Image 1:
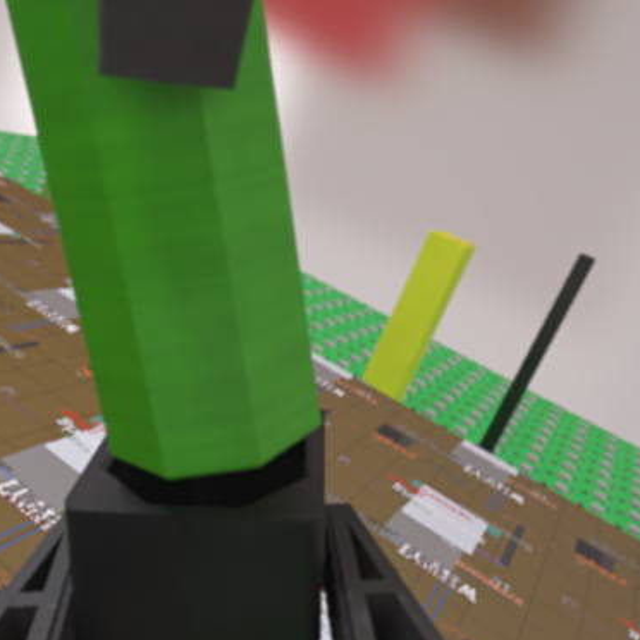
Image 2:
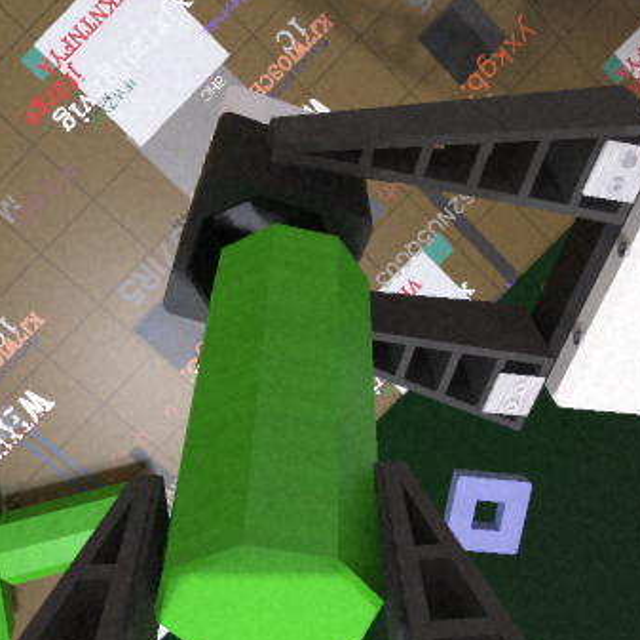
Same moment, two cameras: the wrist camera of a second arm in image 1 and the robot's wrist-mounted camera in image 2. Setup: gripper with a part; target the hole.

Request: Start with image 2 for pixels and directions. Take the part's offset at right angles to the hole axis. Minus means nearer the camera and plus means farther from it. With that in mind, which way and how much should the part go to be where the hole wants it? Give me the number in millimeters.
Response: +0.8 mm
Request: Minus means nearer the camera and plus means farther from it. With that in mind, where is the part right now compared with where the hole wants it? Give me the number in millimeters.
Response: -0.8 mm
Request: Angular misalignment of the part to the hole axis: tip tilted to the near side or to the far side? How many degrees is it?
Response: 9° to the near side
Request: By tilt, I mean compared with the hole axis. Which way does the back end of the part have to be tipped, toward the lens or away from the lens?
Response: Toward the lens
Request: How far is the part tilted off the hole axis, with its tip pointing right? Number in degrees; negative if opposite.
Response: 1
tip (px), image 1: [218, 425]
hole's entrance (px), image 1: [210, 450]
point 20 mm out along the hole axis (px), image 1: [208, 356]
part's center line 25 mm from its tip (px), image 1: [195, 298]
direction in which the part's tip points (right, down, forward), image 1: [0.14, 0.95, 0.29]
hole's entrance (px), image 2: [265, 267]
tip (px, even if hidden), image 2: [289, 283]
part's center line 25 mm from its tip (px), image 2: [284, 354]
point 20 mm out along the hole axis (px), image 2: [262, 310]
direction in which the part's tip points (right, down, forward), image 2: [0.01, -0.62, 0.78]
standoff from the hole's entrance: 8.6 mm
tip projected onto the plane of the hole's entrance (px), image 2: [290, 266]
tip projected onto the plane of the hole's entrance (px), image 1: [219, 466]
